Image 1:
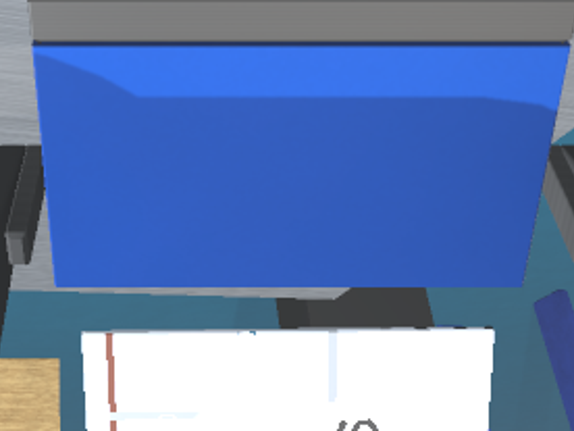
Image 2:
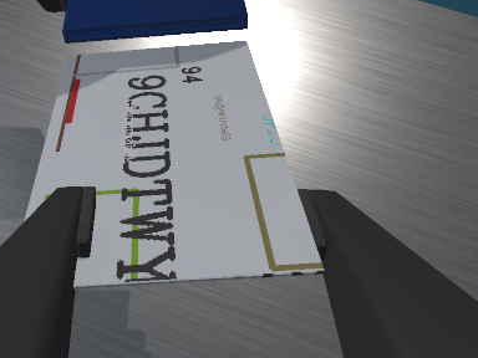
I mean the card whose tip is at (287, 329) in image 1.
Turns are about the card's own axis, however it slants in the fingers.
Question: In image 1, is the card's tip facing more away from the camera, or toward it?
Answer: Toward

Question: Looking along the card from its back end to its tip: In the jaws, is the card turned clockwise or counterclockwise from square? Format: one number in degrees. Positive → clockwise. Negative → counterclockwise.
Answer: -6
